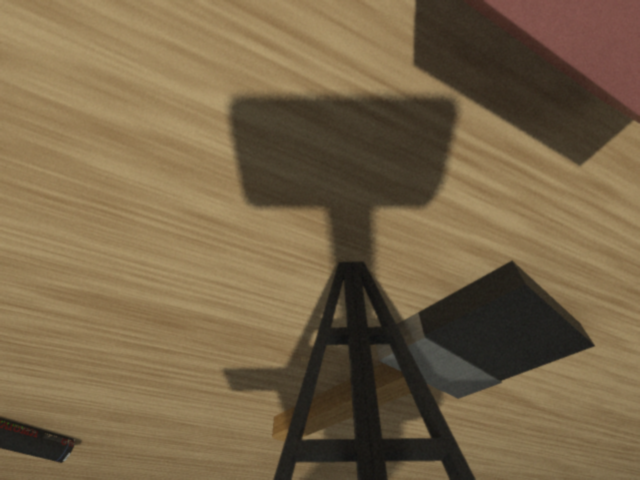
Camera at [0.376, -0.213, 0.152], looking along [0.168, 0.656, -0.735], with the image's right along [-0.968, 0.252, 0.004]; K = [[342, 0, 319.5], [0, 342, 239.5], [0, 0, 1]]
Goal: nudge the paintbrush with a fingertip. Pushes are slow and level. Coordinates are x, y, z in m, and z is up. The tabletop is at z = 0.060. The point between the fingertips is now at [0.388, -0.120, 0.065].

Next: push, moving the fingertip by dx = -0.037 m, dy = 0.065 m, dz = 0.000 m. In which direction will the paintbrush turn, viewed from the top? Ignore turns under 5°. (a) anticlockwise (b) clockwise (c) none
b
